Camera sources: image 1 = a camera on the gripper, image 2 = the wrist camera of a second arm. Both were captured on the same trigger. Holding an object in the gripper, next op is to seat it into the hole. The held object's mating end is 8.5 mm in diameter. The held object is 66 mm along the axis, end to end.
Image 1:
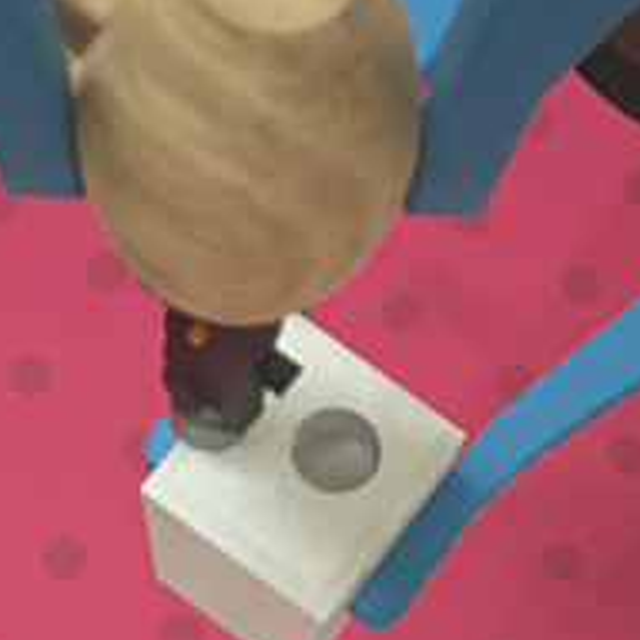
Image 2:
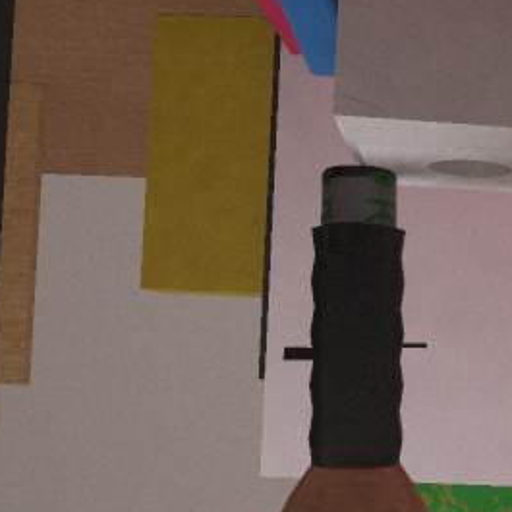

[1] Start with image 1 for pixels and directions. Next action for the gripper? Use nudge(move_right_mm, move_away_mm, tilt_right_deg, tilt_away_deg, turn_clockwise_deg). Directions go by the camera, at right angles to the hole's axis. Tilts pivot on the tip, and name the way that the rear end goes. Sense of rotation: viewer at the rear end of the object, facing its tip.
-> nudge(13.1, -2.2, -3, -1, 0)
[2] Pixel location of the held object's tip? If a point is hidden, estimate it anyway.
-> (209, 413)
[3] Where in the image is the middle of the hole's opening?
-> (336, 450)
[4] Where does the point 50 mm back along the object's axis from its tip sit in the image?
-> (248, 125)
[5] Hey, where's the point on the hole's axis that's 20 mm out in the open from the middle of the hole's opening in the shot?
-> (356, 372)
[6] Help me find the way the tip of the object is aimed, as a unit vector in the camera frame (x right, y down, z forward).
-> [-0.10, 0.19, 0.98]
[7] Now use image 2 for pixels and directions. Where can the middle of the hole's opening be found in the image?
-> (470, 169)
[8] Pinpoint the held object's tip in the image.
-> (359, 173)
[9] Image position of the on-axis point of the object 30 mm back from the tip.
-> (356, 437)
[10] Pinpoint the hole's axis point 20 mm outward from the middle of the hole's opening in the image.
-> (461, 352)
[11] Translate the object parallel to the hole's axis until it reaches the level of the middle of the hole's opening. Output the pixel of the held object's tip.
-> (360, 170)
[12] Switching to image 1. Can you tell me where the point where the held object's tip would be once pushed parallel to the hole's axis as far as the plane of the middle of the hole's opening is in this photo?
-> (210, 414)
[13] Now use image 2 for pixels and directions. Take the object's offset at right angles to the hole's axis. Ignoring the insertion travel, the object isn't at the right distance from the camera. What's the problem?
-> It's too far from the camera.
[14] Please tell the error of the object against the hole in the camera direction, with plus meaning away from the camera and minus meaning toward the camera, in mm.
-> +5 mm
